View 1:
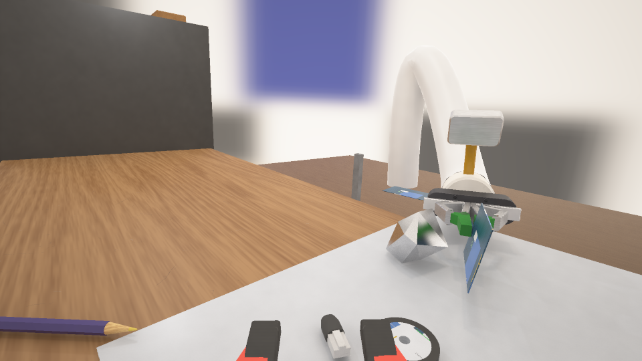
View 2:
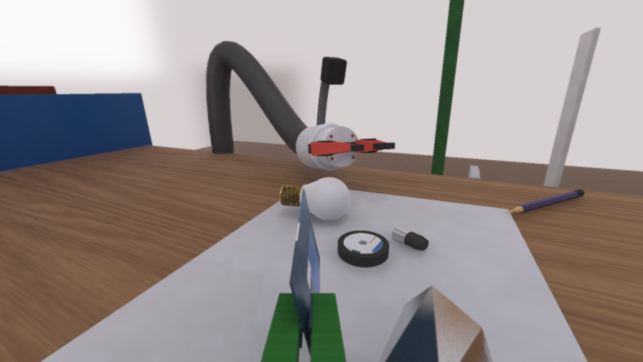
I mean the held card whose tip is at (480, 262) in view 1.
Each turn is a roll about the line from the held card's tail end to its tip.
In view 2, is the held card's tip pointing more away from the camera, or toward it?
Away

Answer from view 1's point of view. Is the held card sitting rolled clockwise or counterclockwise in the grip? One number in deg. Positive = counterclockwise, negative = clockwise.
-11

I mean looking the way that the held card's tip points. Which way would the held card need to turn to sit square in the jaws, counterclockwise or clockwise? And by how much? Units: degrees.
Clockwise, 11 degrees
